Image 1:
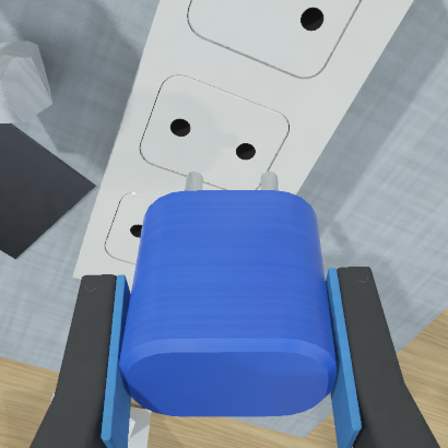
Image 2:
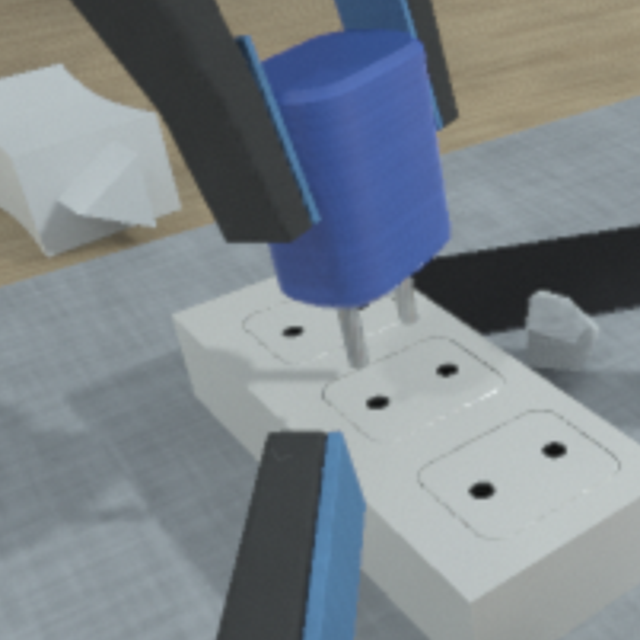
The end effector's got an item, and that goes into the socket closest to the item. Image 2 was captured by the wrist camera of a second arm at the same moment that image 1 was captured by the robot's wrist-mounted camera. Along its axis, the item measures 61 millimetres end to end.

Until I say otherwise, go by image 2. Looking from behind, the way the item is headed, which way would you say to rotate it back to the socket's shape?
Clockwise.

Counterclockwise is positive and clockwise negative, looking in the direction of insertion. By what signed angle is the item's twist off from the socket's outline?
+23°

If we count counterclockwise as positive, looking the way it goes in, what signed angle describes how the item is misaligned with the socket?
23°

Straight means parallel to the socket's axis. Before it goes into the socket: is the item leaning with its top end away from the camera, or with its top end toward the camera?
away

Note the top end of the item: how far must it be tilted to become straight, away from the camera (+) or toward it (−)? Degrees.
-2°

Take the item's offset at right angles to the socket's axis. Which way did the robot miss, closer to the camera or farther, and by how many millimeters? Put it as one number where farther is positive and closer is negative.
-2.7 mm

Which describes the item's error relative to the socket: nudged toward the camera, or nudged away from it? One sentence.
It's nudged toward the camera.

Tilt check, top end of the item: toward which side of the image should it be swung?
Right

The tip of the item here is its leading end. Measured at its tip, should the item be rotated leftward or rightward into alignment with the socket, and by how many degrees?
Leftward, 3°

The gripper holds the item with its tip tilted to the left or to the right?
The tip is tilted to the right.

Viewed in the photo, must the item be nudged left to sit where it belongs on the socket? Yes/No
No
